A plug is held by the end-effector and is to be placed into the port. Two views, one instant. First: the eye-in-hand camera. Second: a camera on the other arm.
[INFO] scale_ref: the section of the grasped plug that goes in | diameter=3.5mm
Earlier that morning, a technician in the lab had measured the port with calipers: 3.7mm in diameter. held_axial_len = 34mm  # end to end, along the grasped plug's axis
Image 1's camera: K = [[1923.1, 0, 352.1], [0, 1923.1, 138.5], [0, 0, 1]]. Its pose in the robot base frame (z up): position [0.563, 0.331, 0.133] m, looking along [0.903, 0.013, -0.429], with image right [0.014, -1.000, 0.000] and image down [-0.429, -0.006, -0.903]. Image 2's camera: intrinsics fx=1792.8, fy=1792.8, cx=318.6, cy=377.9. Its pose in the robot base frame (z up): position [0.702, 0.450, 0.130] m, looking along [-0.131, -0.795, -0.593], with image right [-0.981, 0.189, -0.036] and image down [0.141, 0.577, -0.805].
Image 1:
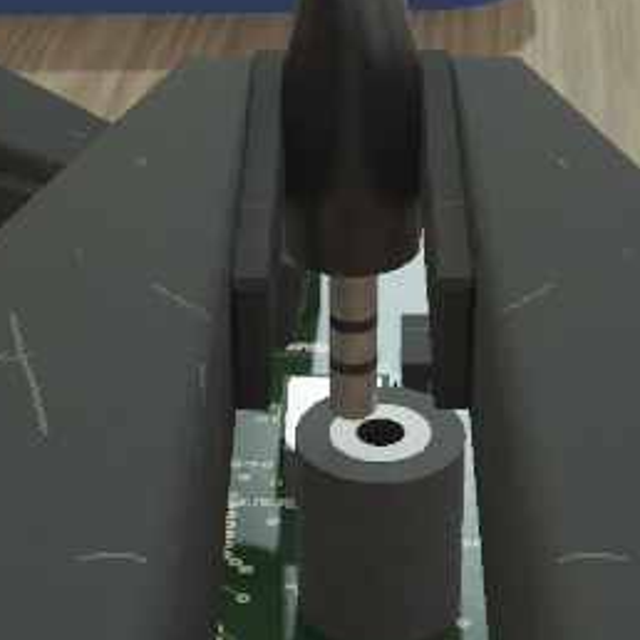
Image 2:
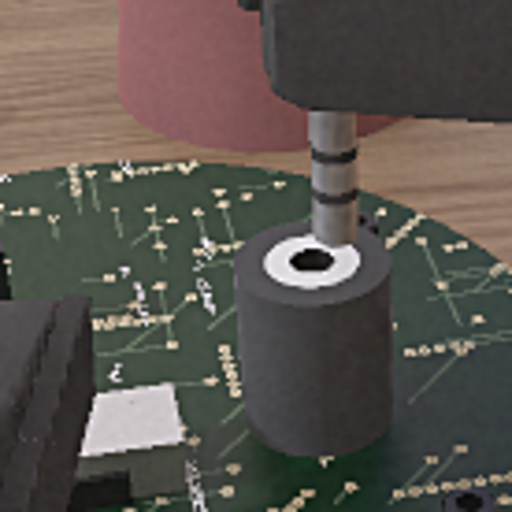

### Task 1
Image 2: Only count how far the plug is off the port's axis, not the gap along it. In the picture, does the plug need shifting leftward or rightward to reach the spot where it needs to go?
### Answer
It needs shifting leftward.
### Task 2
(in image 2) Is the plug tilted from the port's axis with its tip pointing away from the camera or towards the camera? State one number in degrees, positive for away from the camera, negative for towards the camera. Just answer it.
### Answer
0
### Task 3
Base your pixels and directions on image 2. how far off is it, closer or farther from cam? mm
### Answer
closer, 1.7 mm
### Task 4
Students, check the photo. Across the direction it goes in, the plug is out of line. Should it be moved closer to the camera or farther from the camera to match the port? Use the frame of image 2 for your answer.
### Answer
Farther
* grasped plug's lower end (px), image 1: (353, 411)
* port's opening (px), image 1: (380, 432)
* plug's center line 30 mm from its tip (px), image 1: (352, 30)
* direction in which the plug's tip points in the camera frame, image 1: [0.00, 0.90, 0.44]
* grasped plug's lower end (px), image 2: (336, 240)
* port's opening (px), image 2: (312, 261)
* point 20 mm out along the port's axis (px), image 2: (301, 31)
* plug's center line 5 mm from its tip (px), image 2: (334, 185)
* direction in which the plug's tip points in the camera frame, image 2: [0.03, 0.80, 0.59]
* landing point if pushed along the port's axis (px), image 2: (337, 271)
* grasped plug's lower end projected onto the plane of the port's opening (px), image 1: (353, 445)
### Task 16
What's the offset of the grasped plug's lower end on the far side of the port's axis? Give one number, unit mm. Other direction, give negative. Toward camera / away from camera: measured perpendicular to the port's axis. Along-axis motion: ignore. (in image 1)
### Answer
-1.6
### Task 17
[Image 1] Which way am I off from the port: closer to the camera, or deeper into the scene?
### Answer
Closer to the camera.
